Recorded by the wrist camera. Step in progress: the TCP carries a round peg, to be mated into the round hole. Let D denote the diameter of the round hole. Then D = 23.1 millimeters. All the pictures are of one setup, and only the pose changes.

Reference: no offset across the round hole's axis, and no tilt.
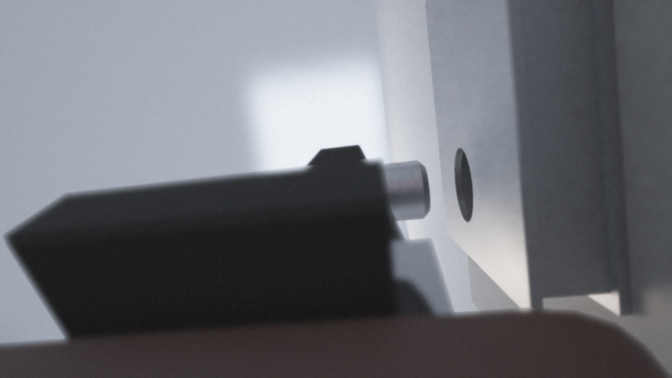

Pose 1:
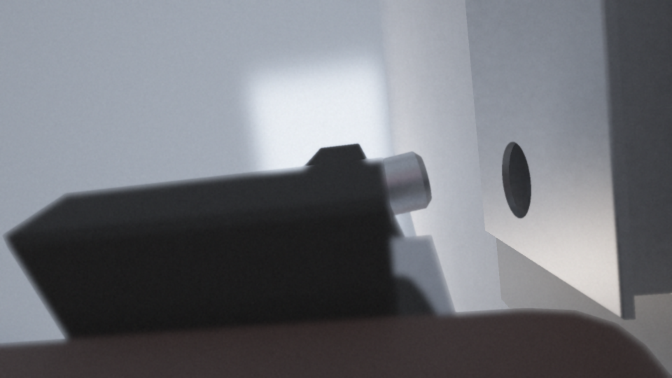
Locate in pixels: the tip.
(425, 178)
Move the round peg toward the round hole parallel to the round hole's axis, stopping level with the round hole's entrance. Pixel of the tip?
(511, 169)
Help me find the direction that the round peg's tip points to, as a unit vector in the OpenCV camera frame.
[0.97, -0.23, -0.10]

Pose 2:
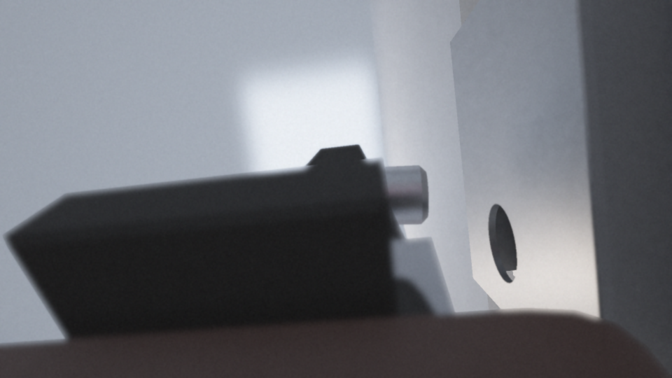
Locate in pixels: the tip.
(426, 194)
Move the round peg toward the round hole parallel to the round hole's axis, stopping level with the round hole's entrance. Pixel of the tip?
(490, 187)
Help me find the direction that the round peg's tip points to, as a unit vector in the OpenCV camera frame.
[0.99, -0.04, -0.15]
